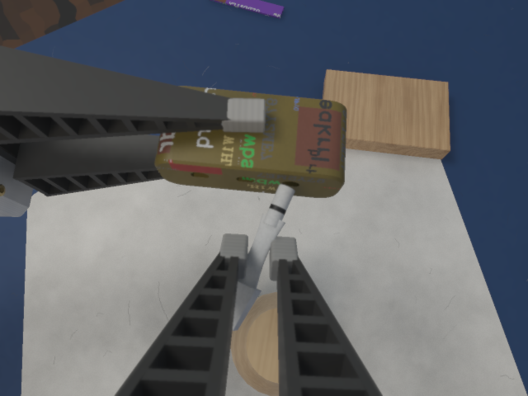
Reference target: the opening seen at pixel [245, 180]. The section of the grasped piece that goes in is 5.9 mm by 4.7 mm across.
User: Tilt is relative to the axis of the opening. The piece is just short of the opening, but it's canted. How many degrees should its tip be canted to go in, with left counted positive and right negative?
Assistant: +18.8°
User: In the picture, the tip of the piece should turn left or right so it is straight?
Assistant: left
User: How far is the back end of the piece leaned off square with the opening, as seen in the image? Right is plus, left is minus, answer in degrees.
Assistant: -18.8°
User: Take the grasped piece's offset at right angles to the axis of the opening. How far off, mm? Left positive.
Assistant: -15.2 mm
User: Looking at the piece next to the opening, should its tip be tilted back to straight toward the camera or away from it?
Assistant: Its tip should be tilted back away from the camera.
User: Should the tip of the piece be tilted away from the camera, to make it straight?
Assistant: Yes
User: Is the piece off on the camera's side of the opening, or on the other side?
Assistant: the camera's side
